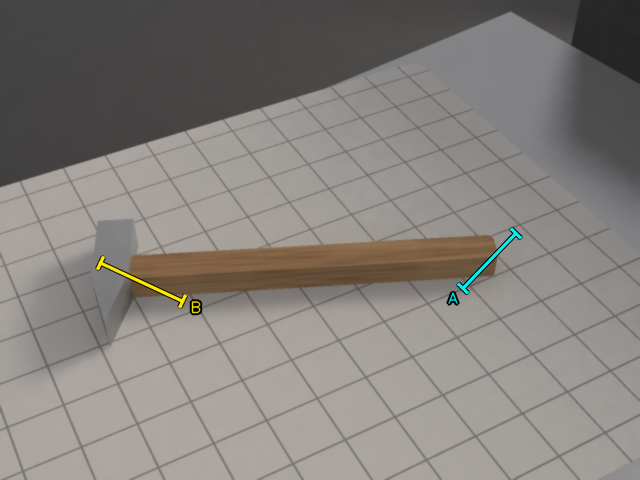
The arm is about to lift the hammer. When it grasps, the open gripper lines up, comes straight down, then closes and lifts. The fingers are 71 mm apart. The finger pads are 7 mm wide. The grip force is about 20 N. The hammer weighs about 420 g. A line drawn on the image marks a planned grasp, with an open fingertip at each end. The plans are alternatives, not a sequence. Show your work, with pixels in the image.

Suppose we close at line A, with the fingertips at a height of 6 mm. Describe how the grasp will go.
Open fingertips: [462, 288] and [515, 233]
Way in: clear.
The fingers overlap it by 13 mm from their tips.
They meet a corner or a slope.
That's too steep for friction to hold.
Answer: It slips out as the fingers close.

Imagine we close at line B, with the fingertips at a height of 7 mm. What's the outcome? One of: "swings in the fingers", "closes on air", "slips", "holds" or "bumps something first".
Open fingertips: [100, 263] and [182, 301]
Way in: a finger hits the hammer at [95, 240].
Answer: bumps something first
